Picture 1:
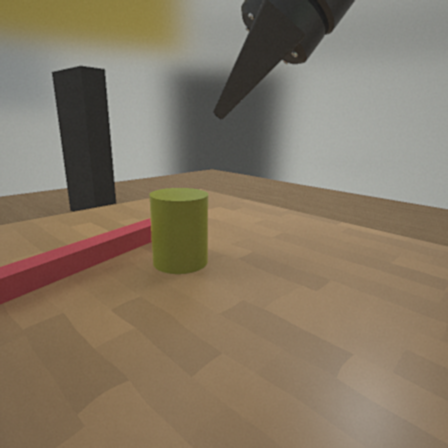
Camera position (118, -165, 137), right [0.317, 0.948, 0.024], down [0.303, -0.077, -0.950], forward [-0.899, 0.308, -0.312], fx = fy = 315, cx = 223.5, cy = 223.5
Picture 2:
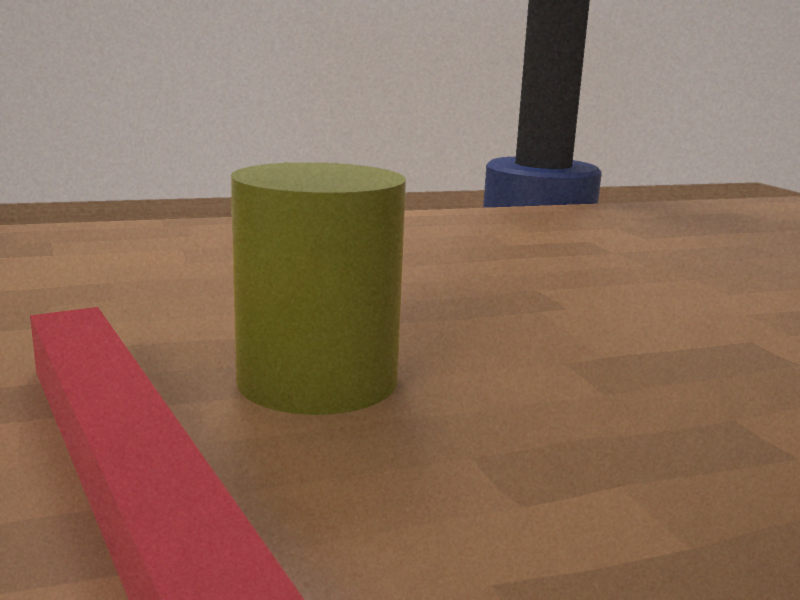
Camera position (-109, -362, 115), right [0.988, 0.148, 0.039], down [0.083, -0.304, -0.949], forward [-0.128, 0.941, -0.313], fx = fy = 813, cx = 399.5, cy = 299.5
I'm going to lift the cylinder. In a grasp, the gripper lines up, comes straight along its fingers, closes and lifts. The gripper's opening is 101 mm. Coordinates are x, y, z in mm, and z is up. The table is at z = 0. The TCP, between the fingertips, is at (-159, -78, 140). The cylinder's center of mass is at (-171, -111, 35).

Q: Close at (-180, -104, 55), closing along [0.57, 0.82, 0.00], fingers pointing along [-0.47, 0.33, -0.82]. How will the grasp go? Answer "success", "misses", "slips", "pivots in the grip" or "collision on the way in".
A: success
